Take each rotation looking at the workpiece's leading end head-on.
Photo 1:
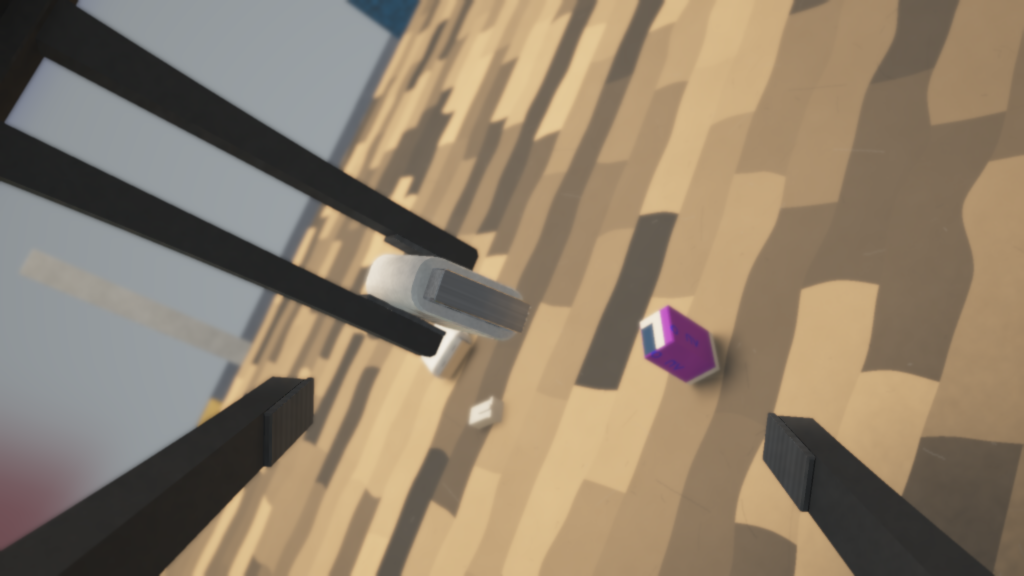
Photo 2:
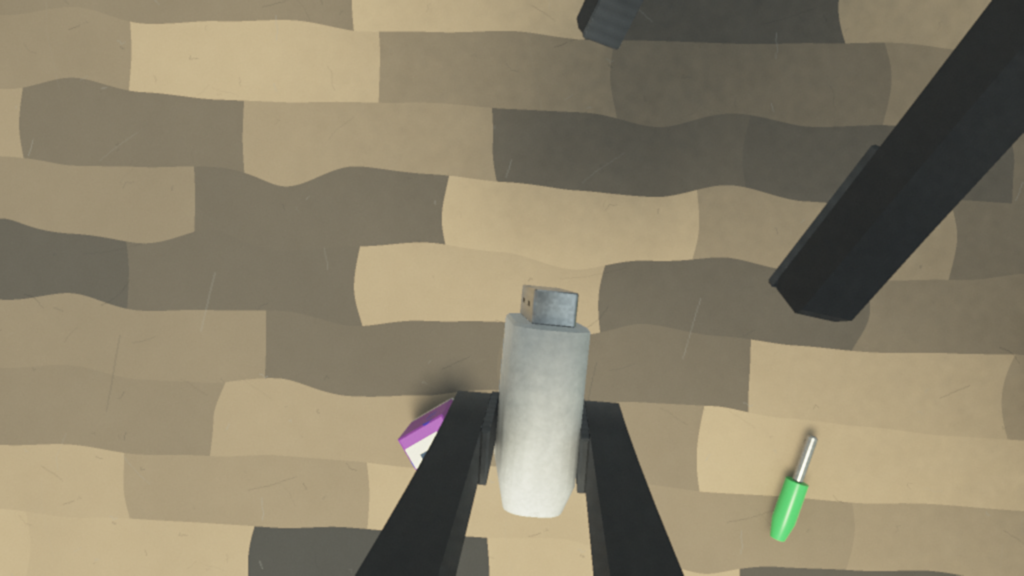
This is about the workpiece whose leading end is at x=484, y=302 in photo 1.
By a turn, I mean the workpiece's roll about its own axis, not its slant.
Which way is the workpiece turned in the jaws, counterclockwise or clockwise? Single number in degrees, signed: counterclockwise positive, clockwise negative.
+6.4

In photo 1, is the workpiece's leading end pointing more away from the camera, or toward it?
Toward
